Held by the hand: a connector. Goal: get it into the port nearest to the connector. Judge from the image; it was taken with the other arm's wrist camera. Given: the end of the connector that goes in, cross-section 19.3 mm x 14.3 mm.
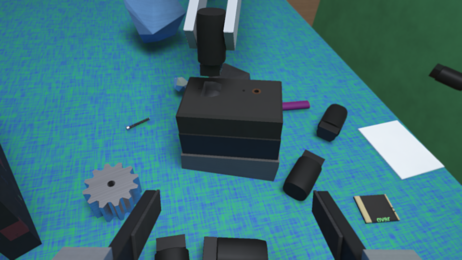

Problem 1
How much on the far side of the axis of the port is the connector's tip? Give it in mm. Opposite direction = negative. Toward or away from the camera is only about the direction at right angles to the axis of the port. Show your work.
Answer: Tip at (212, 71), port at (211, 89)
Gap along the axis ≈ 18.0 mm
Pushed straight in, it lands at (213, 90)
Its miss has a component of 1.3 px closer to the camera
Scale that way ≈ 0.76 px/mm
Offset = 1.3 / 0.76 = 1.7 mm
Answer: -1.7
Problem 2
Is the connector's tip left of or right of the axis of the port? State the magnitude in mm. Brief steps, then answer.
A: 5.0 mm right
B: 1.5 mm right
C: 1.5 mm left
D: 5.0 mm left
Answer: Tip at (212, 71), port at (211, 89)
Gap along the axis ≈ 18.0 mm
Pushed straight in, it lands at (213, 90)
Its miss has a component of 1.8 px right
Scale that way ≈ 1.24 px/mm
Offset = 1.8 / 1.24 = 1.5 mm
Answer: B
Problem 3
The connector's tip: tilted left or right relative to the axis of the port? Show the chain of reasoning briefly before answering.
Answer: Tip at (212, 71)
30 mm back along its center line: (211, 31)
If it were straight, that would be at (209, 34)
The difference has a component of 2.8 px right
At about 1.45 px/mm, that's 2.8 / 1.45 = 1.9 mm
Its back end leans asin(1.9 / 30) = 4° that way, so its tip points left
Answer: Left
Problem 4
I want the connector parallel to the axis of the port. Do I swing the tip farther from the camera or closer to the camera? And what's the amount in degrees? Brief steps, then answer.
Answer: Tip at (212, 71)
30 mm back along its center line: (211, 31)
If it were straight, that would be at (209, 34)
The difference has a component of 3.1 px farther from the camera
At about 0.68 px/mm, that's 3.1 / 0.68 = 4.6 mm
Its back end leans asin(4.6 / 30) = 9° that way, so its tip points closer to the camera
Answer: Farther, 9°
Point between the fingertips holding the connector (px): (210, 41)
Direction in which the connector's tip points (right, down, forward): [-0.03, 0.81, 0.59]
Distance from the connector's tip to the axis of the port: 2.3 mm
